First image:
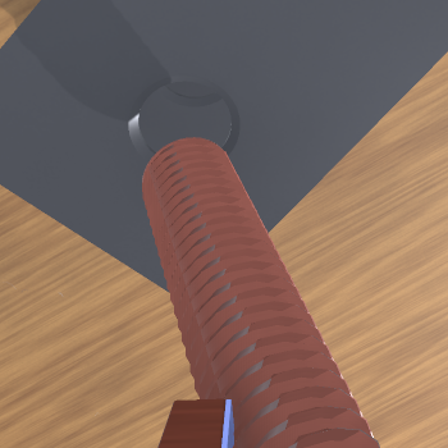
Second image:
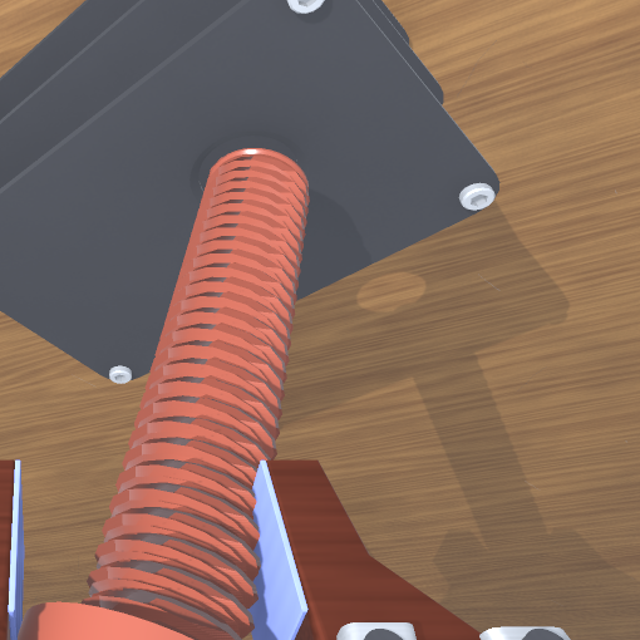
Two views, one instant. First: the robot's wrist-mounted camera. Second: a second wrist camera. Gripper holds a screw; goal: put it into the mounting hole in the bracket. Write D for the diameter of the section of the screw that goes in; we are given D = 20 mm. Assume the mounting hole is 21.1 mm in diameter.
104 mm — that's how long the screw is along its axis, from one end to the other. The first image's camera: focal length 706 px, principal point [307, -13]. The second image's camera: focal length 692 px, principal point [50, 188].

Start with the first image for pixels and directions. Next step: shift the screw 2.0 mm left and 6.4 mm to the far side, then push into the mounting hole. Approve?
Not yet. That move goes the wrong way. Swing the screw's back end 15° left and 4° to the far side, pivoting on its tip. Move the screw 2.0 mm left and 6.4 mm to the near side. Then push it straight in.
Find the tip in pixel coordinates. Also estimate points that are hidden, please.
[186, 176]
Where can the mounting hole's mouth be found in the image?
[184, 125]
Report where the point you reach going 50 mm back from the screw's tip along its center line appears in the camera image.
[253, 344]
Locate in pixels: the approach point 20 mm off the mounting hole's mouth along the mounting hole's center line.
[177, 174]
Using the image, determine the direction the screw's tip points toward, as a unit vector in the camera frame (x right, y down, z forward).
[-0.35, -0.27, 0.89]
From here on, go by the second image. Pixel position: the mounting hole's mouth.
[248, 177]
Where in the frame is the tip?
[258, 185]
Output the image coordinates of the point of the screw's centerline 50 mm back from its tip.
[213, 392]
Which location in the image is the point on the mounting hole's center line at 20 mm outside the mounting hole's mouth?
[262, 243]
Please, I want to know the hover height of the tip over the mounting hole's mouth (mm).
10.4 mm
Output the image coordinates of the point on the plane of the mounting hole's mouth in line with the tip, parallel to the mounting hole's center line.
[250, 153]
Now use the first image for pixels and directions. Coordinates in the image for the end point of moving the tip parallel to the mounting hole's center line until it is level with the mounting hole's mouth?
[190, 151]
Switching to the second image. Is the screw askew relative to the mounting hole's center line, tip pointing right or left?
right
